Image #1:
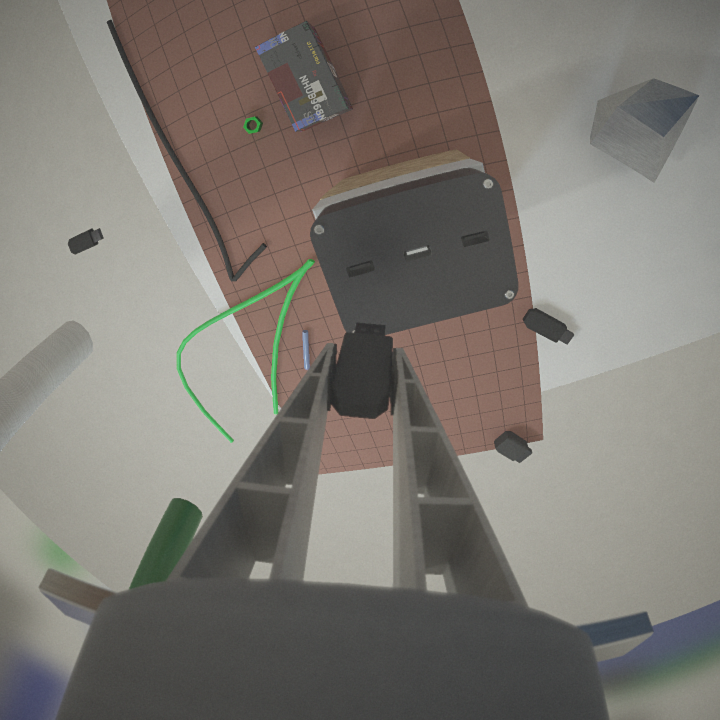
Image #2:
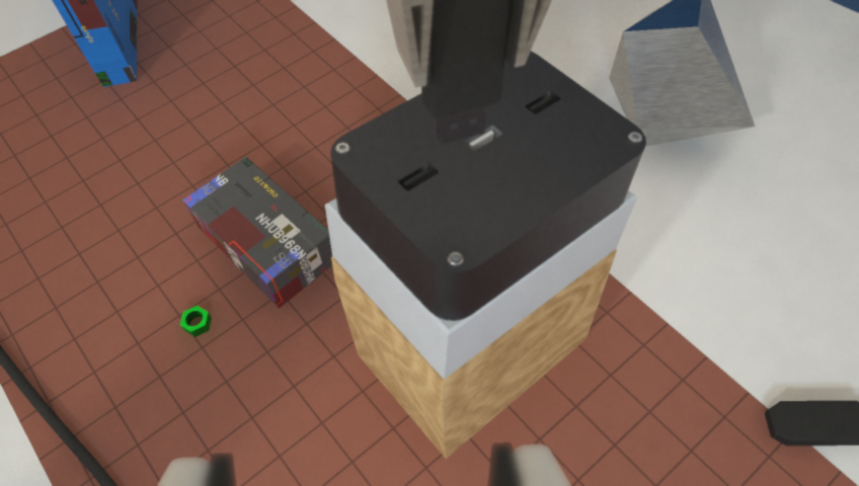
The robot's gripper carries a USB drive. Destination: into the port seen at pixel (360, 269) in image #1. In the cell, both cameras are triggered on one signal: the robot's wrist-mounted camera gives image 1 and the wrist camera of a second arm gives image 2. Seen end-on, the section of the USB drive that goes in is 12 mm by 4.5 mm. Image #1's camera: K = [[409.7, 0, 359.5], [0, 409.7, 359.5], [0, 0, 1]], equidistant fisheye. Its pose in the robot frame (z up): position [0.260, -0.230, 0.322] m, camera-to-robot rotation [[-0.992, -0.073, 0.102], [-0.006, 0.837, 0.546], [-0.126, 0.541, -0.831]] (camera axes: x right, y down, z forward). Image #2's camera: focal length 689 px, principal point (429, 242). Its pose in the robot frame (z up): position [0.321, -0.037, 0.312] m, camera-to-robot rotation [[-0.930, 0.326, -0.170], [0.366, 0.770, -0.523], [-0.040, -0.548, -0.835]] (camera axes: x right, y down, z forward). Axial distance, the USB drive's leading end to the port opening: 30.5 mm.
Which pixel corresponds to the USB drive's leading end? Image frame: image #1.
(370, 328)
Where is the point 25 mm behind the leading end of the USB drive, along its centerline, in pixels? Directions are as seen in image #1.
(365, 361)
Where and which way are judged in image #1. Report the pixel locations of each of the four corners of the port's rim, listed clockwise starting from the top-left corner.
(345, 267), (372, 260), (375, 270), (349, 277)
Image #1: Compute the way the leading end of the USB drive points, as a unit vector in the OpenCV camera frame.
[0.10, -0.54, 0.84]
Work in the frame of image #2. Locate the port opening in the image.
(418, 176)
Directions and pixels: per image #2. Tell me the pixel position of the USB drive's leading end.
(460, 133)
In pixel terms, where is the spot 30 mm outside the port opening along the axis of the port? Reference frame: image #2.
(419, 103)
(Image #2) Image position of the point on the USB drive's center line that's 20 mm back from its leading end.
(462, 75)
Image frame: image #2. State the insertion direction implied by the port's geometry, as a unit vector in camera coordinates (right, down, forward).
[-0.03, 0.59, 0.80]
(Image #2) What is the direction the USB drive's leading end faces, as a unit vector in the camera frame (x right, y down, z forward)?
[0.01, 0.56, 0.83]
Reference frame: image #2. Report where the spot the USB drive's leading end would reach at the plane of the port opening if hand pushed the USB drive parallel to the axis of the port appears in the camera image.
(453, 207)
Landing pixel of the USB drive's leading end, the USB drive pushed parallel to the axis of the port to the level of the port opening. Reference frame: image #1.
(372, 299)
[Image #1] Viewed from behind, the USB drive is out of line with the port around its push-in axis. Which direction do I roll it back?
Counterclockwise
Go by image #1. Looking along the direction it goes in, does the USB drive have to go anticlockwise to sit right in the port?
Yes
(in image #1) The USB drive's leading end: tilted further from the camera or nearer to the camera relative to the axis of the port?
nearer
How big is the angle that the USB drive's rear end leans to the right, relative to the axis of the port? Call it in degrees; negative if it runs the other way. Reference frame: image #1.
-3
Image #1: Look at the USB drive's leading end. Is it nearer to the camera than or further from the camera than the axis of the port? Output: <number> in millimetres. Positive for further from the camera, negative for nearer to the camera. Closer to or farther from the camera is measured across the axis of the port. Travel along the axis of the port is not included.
14
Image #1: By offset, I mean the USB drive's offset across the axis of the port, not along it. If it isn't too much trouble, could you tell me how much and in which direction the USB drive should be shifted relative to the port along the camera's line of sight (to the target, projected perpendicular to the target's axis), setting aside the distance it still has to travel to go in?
14 mm toward the camera
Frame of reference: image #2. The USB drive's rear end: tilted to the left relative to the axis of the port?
yes
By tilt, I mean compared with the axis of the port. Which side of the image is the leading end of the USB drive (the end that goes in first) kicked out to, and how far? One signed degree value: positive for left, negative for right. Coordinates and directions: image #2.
-2°
